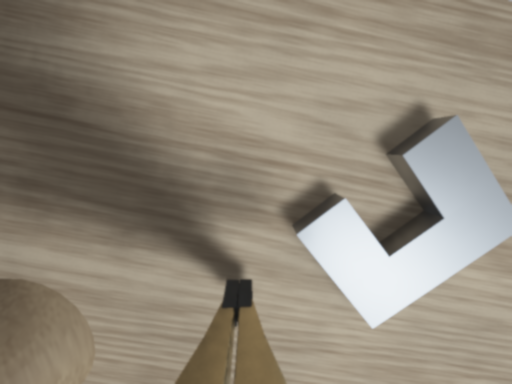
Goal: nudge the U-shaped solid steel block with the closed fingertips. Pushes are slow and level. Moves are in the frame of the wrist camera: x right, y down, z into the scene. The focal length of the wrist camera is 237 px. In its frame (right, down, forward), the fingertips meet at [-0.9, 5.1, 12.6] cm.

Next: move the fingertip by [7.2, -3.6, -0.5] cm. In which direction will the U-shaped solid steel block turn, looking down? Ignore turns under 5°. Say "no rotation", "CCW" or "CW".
CW

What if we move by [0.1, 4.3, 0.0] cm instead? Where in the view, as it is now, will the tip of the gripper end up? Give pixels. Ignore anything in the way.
[241, 368]

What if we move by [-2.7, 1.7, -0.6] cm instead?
[184, 326]

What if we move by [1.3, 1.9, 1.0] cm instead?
[263, 313]
